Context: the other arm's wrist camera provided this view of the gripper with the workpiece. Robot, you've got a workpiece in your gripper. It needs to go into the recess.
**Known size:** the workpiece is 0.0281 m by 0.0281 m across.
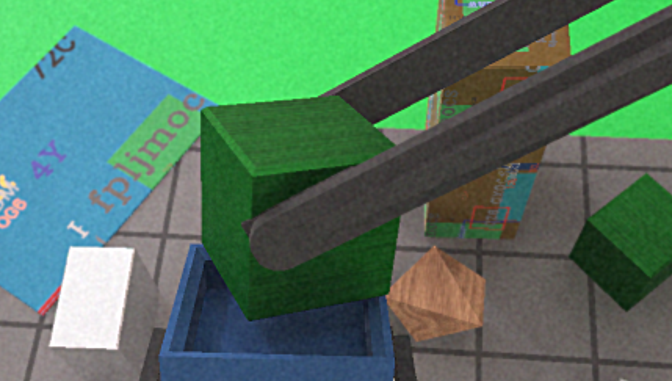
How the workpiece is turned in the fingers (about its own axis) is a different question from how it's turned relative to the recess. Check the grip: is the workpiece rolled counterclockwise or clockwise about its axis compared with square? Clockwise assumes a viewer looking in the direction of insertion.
Counterclockwise
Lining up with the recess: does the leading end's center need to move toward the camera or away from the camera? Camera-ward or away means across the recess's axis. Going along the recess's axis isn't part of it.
Toward
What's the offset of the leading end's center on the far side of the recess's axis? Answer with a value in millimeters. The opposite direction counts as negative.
4
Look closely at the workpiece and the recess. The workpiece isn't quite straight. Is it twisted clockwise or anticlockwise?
anticlockwise
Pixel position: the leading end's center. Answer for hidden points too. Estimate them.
[291, 271]
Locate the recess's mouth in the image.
[281, 296]
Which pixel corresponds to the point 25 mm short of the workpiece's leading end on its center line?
[299, 153]
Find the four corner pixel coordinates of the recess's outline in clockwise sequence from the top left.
[204, 251], [364, 256], [373, 350], [181, 345]
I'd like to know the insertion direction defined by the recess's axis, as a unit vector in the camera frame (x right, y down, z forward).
[-0.03, 0.85, 0.52]
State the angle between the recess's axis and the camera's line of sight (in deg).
58°
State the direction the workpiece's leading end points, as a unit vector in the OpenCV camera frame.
[-0.08, 0.83, 0.55]
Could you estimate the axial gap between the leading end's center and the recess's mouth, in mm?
3 mm
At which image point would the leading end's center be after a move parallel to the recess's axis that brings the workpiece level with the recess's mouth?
[291, 285]
